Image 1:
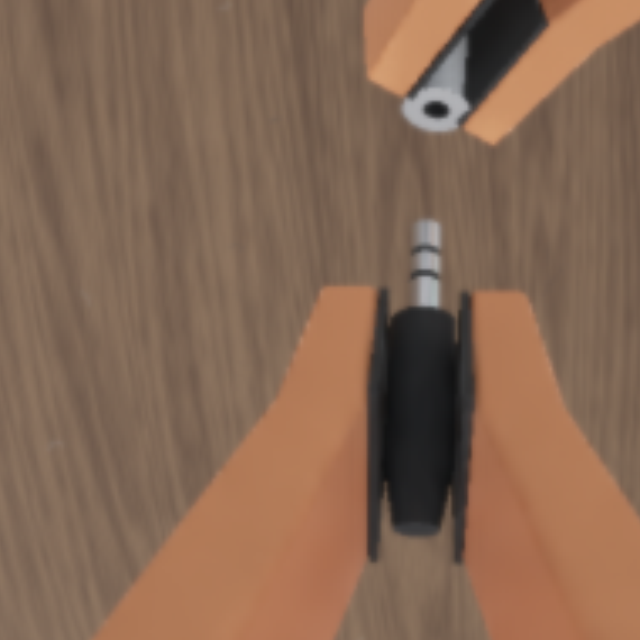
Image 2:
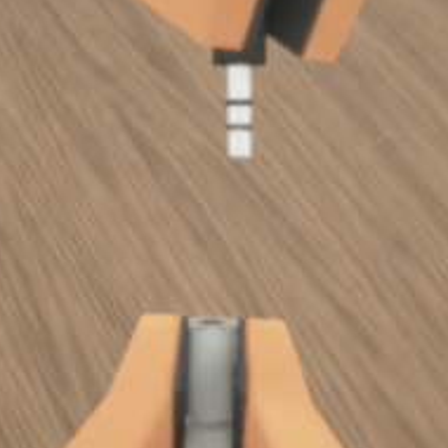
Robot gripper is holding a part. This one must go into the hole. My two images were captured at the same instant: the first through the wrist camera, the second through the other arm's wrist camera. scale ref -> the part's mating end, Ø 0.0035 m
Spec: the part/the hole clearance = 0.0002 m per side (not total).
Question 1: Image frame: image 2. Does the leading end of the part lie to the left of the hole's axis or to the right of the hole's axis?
right
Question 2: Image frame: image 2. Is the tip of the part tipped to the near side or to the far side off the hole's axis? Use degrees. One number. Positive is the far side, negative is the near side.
+3
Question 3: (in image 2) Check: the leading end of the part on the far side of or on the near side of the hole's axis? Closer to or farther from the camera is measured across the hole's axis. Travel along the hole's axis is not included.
near side
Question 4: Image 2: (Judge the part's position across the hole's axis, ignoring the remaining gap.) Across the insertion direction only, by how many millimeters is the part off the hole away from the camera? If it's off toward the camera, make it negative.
-6 mm
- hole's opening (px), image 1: (436, 109)
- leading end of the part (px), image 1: (426, 224)
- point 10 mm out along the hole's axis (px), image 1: (431, 164)
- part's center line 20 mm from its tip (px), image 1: (421, 368)
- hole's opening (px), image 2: (211, 322)
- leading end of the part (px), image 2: (239, 159)
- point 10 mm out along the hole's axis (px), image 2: (211, 258)
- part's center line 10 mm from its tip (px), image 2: (239, 90)
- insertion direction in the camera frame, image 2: [-0.01, 0.97, 0.24]
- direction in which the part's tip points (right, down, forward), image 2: [0.00, 0.96, 0.29]
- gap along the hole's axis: 25 mm
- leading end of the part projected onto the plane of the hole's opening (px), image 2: (236, 330)
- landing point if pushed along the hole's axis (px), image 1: (439, 76)
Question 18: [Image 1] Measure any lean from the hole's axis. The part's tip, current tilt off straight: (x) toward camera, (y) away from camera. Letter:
y
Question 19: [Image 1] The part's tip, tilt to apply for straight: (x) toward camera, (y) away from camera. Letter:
x
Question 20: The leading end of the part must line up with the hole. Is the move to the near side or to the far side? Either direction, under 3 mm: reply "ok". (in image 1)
far side
